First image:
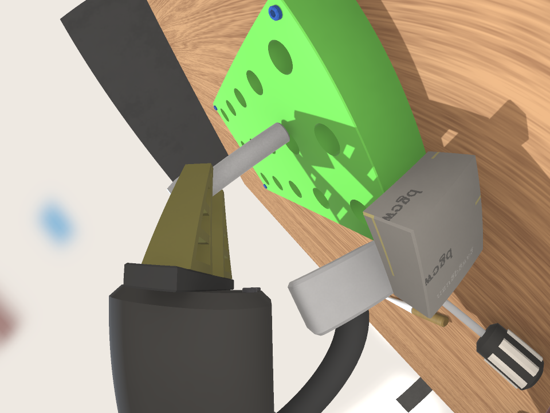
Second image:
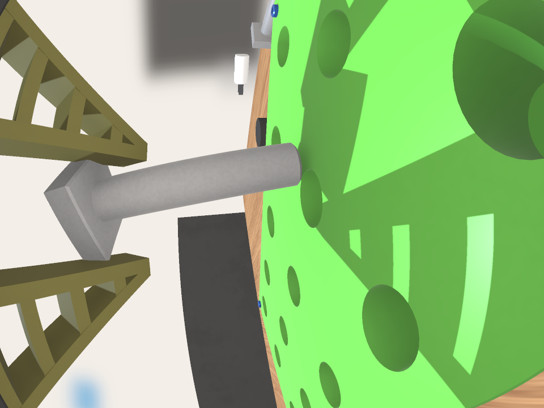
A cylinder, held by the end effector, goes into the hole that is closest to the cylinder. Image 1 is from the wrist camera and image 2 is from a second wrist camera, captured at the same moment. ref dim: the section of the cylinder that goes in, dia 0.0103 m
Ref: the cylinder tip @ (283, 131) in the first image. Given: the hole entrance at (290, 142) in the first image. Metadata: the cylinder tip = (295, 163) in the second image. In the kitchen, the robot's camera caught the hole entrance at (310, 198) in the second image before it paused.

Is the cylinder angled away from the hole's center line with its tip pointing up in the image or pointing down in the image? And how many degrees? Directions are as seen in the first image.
2° up
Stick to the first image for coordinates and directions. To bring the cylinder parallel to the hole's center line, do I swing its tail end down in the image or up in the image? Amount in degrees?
2° up
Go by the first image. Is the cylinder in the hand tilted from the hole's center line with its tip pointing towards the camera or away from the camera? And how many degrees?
6° towards
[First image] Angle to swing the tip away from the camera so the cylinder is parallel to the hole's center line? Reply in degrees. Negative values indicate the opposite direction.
6
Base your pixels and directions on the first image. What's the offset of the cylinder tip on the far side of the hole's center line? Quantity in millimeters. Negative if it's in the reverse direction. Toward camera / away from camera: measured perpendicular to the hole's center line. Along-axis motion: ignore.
-6
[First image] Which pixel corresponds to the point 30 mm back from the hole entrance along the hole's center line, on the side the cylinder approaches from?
(238, 177)
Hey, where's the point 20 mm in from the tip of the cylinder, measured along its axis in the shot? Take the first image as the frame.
(247, 156)
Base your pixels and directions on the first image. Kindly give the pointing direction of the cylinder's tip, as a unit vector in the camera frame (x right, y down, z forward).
[0.81, -0.59, 0.05]
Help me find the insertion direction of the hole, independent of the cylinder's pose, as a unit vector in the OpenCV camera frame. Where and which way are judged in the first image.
[0.80, -0.58, 0.16]
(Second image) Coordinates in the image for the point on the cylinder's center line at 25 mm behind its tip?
(188, 182)
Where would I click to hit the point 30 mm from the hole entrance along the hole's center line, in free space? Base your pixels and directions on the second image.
(174, 209)
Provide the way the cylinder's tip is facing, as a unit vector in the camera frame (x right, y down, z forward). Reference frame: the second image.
[0.96, -0.19, 0.19]
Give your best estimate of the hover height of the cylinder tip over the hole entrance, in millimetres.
2
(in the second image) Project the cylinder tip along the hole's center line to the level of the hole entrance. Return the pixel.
(302, 163)
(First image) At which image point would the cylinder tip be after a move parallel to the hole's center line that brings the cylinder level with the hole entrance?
(287, 129)
